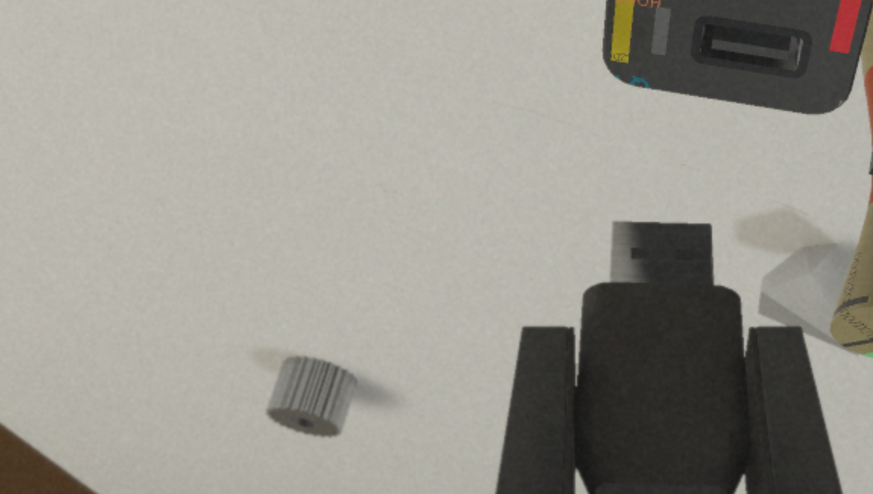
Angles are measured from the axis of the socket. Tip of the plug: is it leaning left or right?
Left.
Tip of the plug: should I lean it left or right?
Right.
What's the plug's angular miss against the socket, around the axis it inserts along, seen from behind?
4 degrees counterclockwise
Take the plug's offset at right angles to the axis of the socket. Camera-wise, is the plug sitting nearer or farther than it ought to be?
farther
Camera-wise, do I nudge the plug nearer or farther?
nearer
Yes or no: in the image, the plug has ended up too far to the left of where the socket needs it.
Yes
